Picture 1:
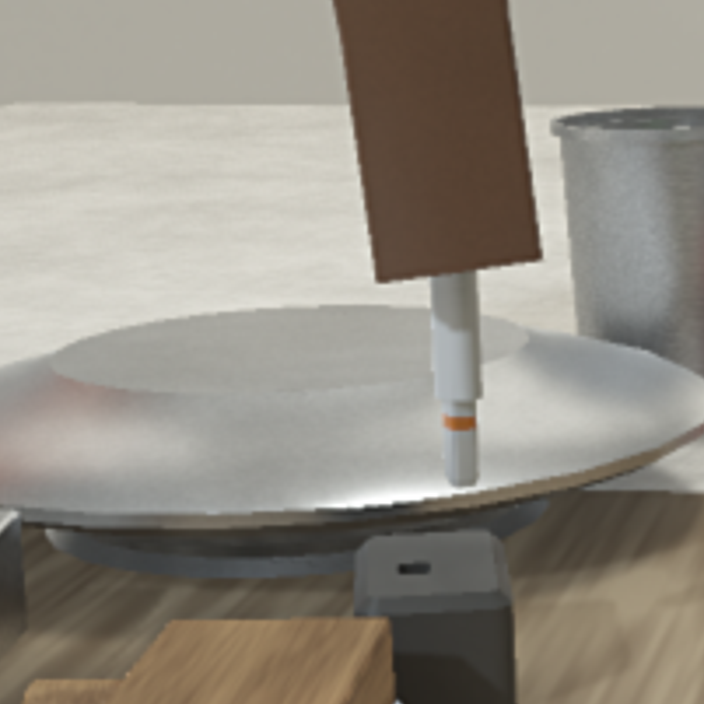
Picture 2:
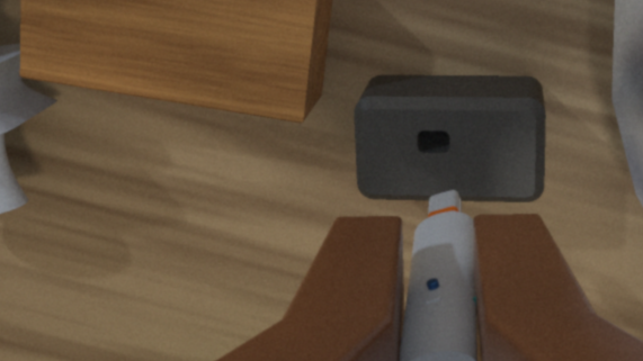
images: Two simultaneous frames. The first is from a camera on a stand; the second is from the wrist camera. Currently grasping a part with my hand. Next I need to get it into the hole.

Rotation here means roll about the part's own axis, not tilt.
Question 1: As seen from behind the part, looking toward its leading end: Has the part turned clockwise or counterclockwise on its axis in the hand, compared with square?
Counterclockwise
